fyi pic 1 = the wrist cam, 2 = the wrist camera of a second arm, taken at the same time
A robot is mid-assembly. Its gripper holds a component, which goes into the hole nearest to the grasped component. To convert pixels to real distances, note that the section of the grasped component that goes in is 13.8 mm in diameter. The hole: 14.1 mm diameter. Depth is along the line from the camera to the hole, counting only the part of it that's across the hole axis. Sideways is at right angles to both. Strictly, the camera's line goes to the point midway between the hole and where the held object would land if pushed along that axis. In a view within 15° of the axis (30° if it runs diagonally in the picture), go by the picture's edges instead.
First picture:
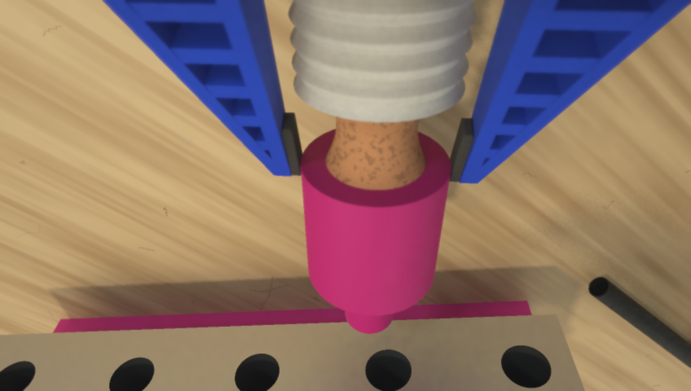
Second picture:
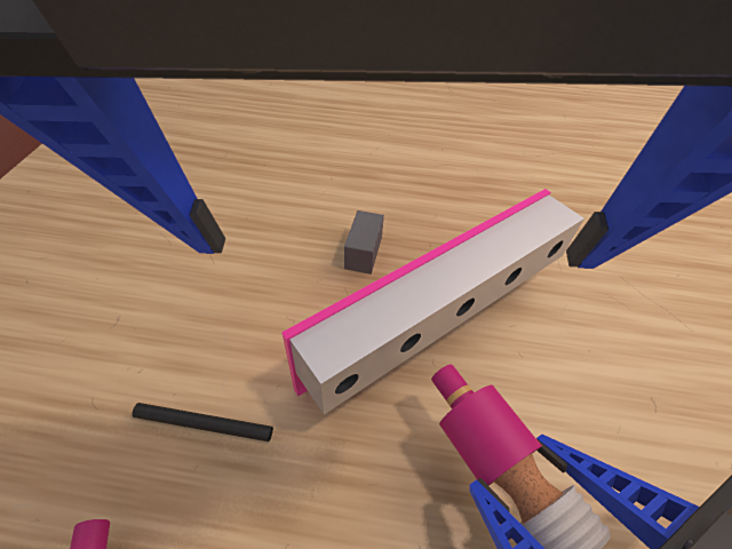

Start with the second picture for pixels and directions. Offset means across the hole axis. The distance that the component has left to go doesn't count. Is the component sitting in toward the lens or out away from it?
out

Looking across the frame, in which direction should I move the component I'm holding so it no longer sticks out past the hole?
To the left.

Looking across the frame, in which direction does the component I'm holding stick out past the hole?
To the right.

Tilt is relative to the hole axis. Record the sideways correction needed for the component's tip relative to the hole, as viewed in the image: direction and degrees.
Left, 6°

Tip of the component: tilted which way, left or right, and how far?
6° to the right
